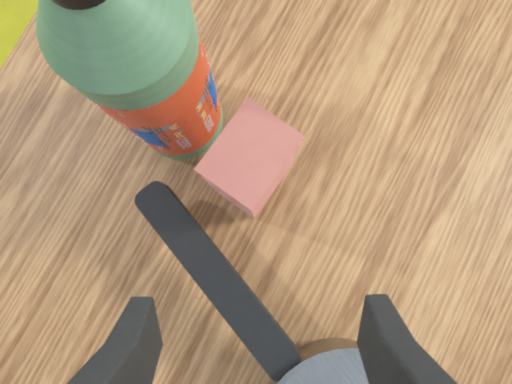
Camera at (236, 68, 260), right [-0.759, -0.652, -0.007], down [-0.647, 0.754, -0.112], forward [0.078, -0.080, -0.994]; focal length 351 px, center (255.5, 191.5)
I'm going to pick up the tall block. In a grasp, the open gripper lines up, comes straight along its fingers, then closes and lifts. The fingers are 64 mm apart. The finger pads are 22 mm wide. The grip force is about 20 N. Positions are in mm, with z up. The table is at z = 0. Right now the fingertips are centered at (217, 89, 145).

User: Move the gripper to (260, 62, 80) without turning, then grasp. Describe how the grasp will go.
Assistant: It slips out as the fingers close.

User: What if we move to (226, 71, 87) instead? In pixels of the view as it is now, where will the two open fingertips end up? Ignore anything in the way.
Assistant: (205, 250) and (337, 248)

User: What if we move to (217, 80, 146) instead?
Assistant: (178, 298) and (381, 296)
